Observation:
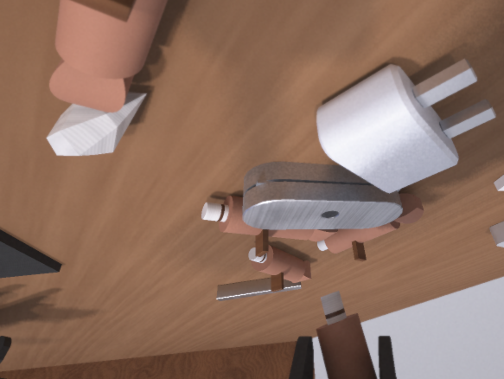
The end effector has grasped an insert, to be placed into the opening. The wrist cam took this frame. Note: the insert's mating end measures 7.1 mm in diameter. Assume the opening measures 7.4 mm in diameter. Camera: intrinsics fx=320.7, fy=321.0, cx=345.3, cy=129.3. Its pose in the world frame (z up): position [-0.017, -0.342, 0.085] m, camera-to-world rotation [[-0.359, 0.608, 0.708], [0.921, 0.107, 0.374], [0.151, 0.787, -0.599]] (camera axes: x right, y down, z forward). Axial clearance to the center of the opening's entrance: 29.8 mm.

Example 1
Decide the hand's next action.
Swing the insert's tail end 9.6° left and 10.1° closer to the camera, pivoting on its tip. Shift the insert 4 mm right. Then push it straight in.

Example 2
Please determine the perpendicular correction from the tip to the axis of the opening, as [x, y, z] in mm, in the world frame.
[-1.6, 3.4, 0.0]

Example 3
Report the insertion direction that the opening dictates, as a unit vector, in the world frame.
[0.00, 0.00, -1.00]

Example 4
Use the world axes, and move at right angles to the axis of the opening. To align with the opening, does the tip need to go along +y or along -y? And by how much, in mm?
3 mm +y

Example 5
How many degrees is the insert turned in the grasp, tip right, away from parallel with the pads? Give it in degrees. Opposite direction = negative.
-17.8

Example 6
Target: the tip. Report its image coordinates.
(329, 293)

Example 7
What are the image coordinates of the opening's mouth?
(329, 215)

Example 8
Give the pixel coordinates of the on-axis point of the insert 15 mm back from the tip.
(342, 340)

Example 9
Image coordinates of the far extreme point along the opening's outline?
(330, 218)

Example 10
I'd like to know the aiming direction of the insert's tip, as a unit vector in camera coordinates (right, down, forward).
[-0.31, -0.85, 0.43]

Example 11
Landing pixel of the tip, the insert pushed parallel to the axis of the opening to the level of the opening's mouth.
(321, 216)

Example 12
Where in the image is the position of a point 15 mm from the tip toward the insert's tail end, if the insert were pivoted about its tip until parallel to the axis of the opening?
(335, 342)

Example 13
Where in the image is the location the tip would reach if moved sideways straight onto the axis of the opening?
(339, 292)
